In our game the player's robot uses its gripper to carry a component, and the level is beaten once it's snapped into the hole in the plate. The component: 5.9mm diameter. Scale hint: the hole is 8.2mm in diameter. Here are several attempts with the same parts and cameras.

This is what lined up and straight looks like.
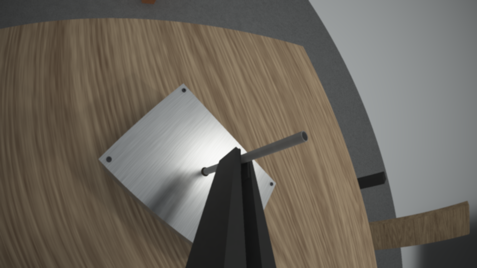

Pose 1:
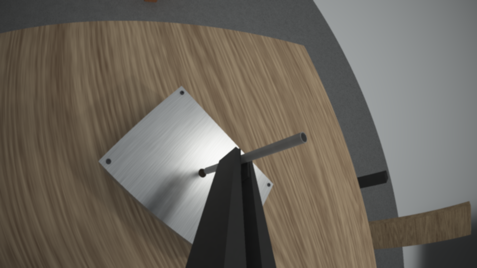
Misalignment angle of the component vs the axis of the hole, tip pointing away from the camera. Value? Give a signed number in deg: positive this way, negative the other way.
0.2
